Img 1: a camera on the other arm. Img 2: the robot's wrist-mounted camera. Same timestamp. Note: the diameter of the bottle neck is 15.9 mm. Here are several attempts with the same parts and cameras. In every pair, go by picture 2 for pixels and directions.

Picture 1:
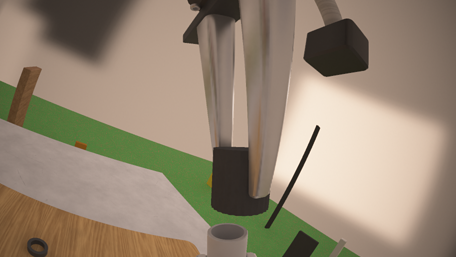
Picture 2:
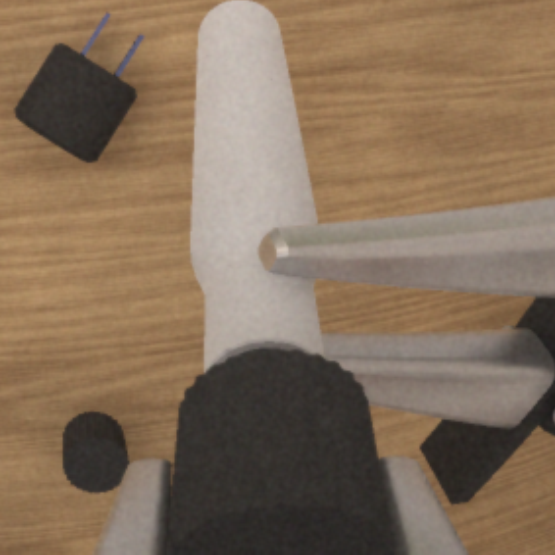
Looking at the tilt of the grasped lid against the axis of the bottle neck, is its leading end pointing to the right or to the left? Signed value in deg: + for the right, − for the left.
1
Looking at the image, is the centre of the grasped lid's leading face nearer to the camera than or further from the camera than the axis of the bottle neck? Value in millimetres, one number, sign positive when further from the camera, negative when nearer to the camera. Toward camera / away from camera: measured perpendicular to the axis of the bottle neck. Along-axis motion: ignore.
-5
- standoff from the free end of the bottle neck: 10 mm

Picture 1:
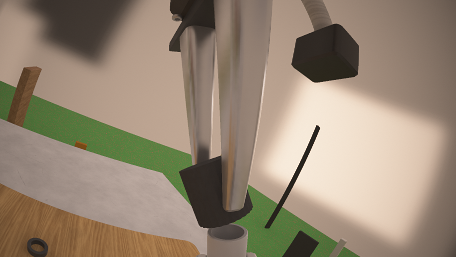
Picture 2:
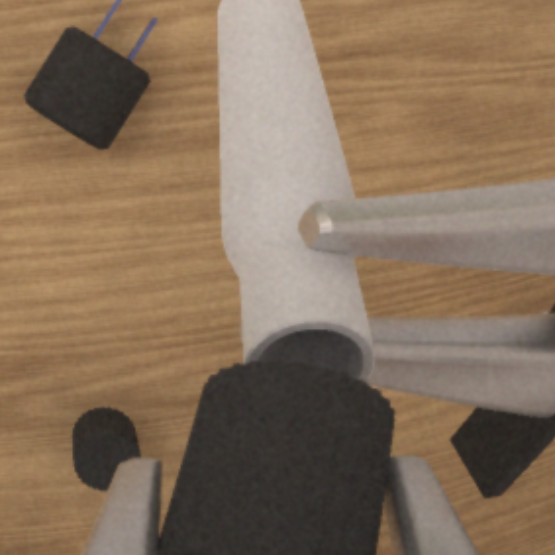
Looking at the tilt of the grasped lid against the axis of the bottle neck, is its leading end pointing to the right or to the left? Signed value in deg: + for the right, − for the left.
15
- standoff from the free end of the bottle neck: 7 mm
